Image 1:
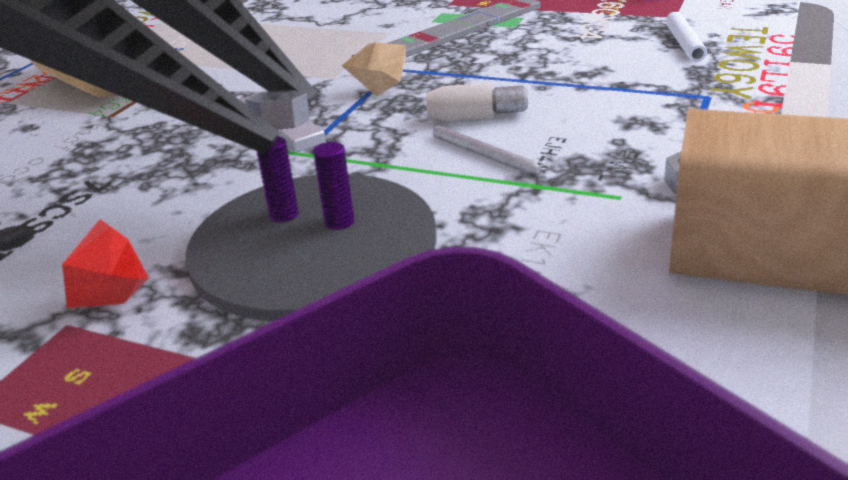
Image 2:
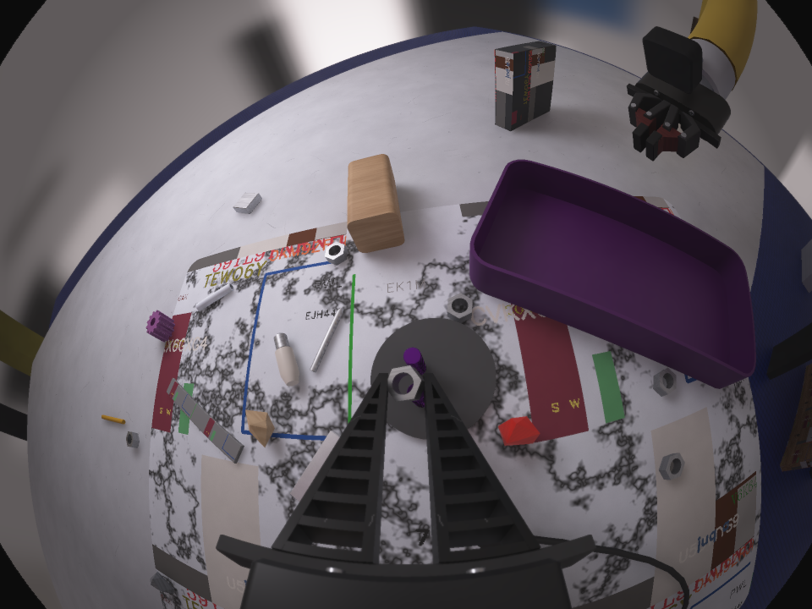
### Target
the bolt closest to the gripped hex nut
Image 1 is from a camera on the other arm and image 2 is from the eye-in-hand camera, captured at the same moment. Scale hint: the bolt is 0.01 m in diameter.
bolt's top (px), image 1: [270, 142]
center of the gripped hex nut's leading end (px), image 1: [279, 123]
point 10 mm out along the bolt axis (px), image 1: [264, 112]
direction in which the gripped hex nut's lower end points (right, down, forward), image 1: [0.07, 0.93, 0.36]
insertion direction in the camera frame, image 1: [0.08, 0.84, 0.53]
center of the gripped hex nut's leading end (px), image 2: [408, 385]
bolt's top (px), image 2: [416, 392]
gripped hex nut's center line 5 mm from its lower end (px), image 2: [405, 384]
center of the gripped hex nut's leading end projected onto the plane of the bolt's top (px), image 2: [410, 387]
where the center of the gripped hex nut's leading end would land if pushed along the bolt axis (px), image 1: [282, 139]
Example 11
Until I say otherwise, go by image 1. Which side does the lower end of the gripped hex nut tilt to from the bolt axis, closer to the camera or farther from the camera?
closer
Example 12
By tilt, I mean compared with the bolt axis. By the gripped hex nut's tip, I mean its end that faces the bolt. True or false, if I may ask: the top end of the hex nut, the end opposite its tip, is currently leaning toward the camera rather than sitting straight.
False
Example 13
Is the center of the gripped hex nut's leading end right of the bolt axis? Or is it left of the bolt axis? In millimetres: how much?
right, 4 mm
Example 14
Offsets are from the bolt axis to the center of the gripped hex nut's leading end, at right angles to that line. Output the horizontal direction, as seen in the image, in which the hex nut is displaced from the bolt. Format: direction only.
right
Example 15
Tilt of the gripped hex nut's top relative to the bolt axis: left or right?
right
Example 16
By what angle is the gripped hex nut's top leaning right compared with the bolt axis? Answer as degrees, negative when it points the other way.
3
